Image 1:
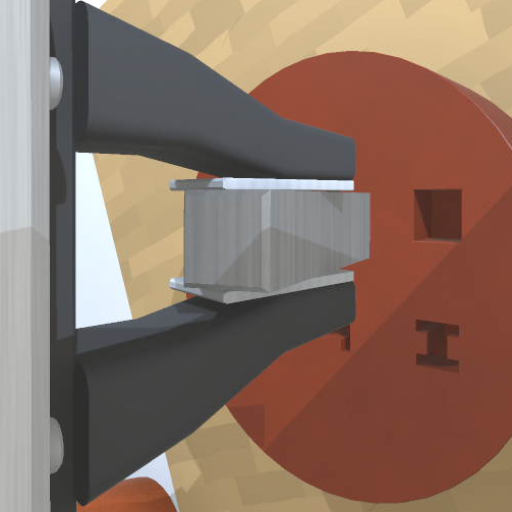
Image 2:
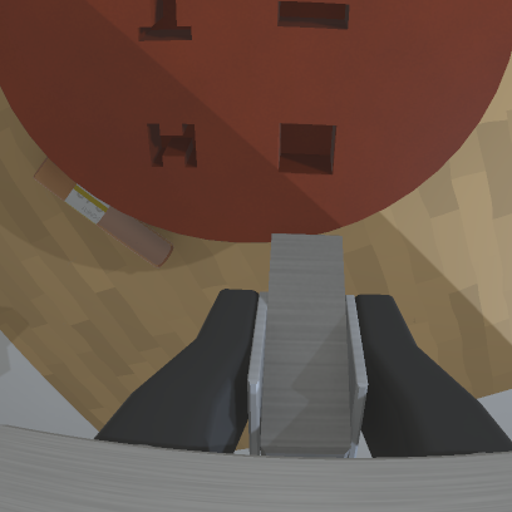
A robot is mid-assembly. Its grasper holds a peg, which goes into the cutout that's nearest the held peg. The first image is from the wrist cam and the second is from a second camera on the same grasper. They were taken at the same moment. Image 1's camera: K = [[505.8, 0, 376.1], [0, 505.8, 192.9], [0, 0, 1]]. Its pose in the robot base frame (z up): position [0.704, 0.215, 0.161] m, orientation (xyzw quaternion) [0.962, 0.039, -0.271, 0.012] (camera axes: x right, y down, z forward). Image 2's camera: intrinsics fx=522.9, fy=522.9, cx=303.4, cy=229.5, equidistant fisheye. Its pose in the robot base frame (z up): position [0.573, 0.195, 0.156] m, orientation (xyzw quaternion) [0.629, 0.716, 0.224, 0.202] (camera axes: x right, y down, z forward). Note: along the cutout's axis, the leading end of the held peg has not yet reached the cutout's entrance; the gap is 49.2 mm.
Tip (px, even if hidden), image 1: [341, 224]
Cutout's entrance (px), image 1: [436, 216]
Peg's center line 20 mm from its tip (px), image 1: [300, 230]
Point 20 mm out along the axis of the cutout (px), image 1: [405, 218]
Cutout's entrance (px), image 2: [306, 149]
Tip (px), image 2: [305, 253]
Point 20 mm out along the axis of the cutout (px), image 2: [306, 184]
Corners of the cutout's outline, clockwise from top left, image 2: [279, 123], [335, 126], [331, 174], [278, 172]
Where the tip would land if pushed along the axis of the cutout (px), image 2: [306, 148]
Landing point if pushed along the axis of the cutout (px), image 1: [435, 215]
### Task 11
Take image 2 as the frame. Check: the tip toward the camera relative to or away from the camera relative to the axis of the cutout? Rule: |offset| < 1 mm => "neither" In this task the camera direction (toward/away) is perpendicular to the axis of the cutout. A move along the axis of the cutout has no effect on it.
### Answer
neither
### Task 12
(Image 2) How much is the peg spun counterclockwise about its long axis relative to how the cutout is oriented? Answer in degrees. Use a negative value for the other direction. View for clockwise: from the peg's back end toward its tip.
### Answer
0.0
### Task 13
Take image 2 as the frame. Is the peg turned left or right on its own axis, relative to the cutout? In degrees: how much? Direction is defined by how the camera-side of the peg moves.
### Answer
0.0°
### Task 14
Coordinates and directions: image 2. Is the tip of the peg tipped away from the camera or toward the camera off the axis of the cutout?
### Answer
Toward
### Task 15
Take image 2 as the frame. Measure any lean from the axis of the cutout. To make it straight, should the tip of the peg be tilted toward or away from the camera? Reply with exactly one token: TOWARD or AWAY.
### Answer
AWAY
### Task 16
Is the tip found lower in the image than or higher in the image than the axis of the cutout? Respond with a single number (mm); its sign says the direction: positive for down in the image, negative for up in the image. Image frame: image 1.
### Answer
-0.1
